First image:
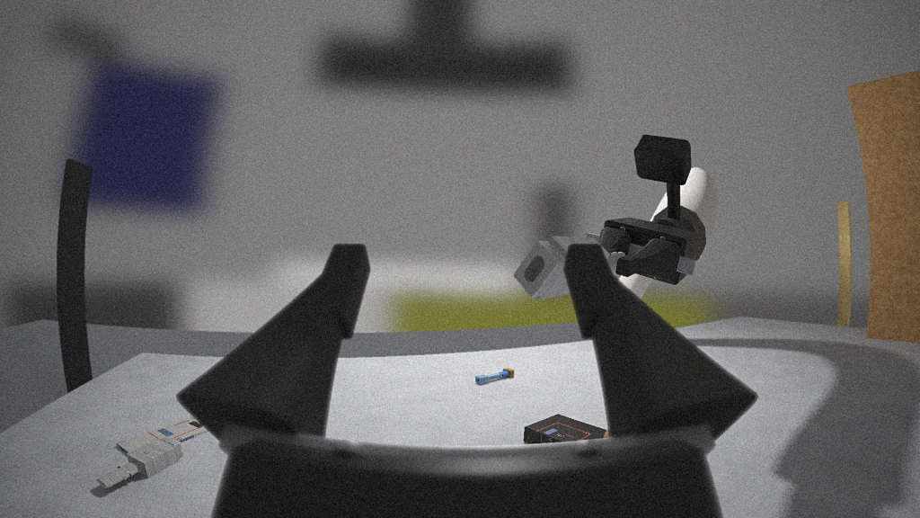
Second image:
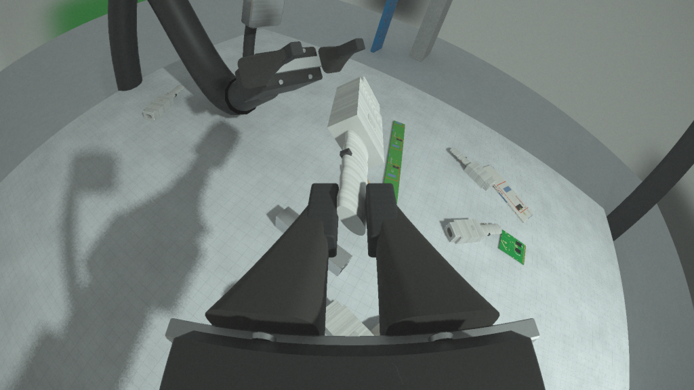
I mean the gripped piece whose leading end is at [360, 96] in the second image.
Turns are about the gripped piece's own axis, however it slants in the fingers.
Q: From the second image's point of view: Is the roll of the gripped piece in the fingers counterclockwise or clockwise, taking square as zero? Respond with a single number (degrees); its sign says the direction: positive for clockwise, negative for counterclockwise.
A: -27
